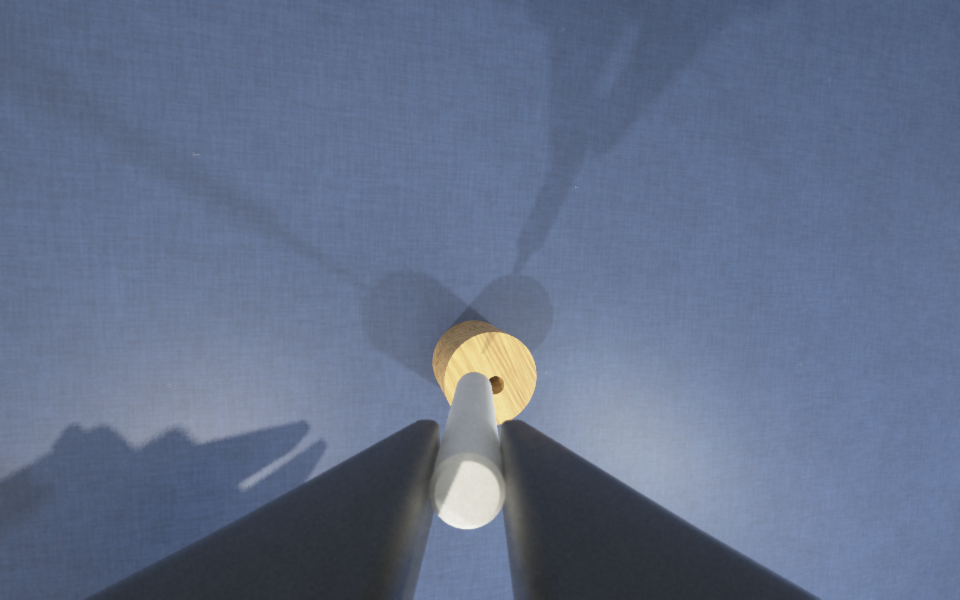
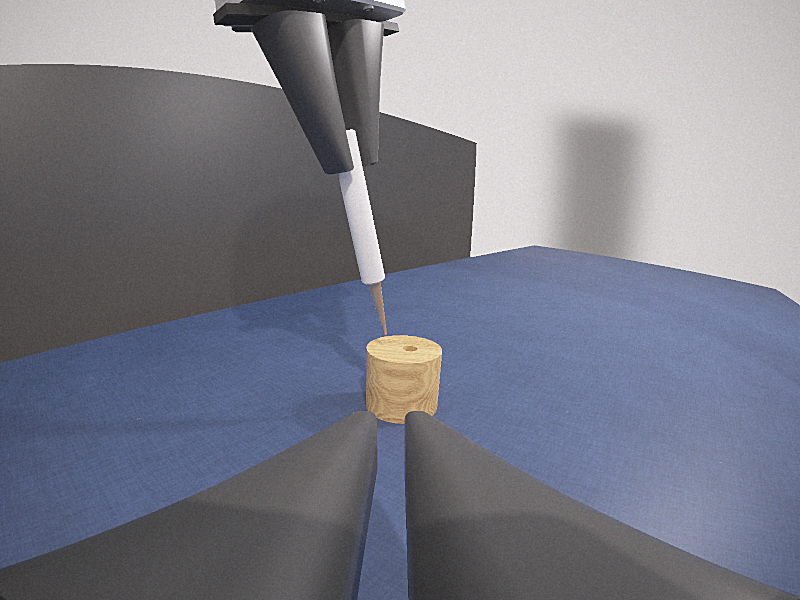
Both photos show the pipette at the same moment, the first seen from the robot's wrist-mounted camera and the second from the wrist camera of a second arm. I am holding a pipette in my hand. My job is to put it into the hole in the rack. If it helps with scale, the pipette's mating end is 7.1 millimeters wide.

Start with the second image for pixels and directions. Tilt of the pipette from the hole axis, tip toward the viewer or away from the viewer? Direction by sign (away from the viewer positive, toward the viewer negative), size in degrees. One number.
9
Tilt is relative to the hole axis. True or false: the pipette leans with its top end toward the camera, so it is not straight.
True
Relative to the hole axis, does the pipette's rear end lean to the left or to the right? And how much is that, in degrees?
left, 13°
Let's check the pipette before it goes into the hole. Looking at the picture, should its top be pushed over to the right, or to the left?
Right
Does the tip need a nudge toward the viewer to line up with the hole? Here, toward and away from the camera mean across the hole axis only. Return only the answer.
no
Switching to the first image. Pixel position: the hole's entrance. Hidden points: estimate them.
(495, 385)
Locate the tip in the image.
(475, 372)
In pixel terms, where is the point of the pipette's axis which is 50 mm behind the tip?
(473, 401)
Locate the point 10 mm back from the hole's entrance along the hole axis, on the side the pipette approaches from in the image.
(501, 391)
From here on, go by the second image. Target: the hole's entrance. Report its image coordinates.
(410, 348)
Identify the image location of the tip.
(385, 334)
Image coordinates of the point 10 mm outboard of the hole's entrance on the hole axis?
(410, 332)
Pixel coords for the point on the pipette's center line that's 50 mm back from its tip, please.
(367, 249)
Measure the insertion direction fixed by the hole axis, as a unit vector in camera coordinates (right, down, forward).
[-0.04, 0.97, 0.25]
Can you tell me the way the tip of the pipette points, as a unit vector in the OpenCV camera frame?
[0.18, 0.90, 0.39]
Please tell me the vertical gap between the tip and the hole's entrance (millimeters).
9.6 mm
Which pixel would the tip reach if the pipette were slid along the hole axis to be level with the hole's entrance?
(385, 350)
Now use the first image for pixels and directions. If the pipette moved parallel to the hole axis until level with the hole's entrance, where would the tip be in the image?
(470, 367)
